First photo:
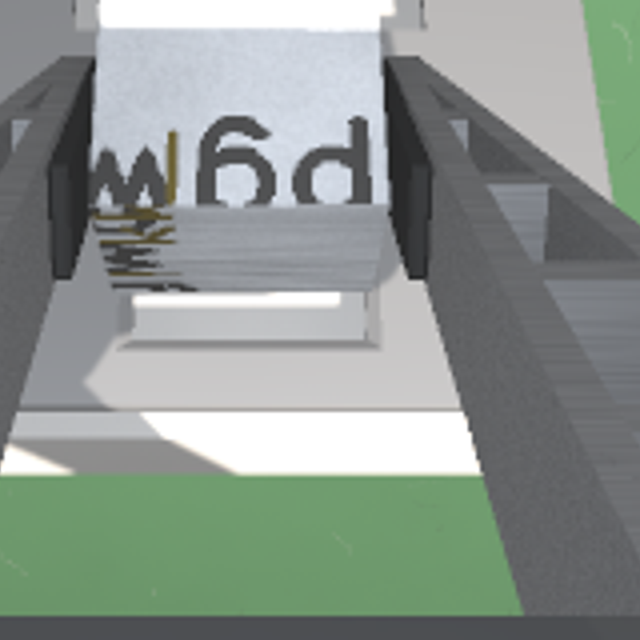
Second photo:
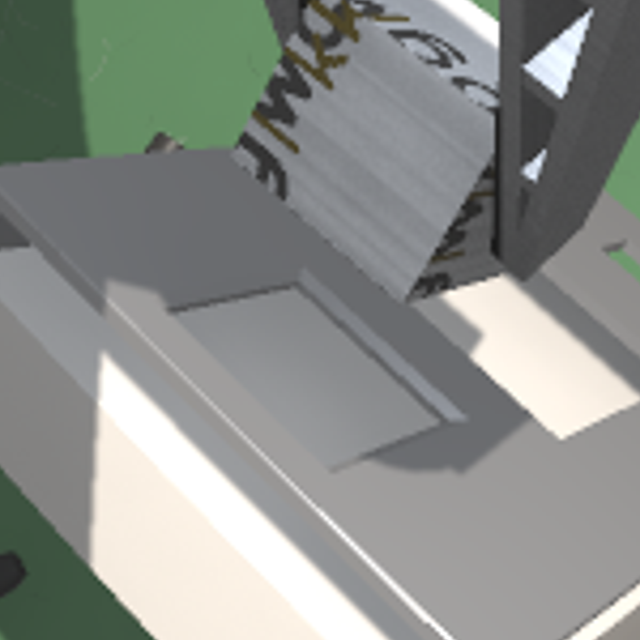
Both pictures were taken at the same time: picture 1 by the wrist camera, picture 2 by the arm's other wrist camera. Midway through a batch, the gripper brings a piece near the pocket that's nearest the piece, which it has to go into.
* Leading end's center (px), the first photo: [242, 175]
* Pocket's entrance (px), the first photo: [249, 227]
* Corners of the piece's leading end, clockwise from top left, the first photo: [124, 69], [360, 67], [371, 292], [113, 293]
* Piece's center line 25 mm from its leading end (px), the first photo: [238, 85]
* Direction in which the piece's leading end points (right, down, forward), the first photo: [0.02, 0.46, 0.89]
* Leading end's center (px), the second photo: [380, 215]
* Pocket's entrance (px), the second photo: [315, 359]
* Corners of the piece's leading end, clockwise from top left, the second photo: [229, 156], [364, 140], [521, 271], [401, 306]
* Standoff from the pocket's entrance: 27 mm
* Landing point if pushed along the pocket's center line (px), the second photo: [291, 360]
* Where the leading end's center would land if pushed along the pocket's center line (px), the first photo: [241, 257]

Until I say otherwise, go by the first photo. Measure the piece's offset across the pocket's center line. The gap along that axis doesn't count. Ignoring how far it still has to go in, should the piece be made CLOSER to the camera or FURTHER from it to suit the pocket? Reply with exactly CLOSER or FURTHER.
FURTHER

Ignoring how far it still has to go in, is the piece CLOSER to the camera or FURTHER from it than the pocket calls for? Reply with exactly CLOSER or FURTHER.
CLOSER

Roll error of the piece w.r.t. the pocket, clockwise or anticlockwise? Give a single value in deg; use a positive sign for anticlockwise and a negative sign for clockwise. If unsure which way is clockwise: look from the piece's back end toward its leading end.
0

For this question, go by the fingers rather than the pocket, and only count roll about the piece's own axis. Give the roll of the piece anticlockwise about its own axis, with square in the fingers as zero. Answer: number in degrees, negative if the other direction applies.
0

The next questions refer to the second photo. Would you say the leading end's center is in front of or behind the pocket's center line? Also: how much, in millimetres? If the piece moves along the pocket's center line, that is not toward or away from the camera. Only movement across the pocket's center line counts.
In front, 4 mm

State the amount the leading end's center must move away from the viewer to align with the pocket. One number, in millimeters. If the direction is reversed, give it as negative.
4

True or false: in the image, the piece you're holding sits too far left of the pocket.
True

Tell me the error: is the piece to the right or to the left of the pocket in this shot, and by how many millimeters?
To the left, 3 millimeters
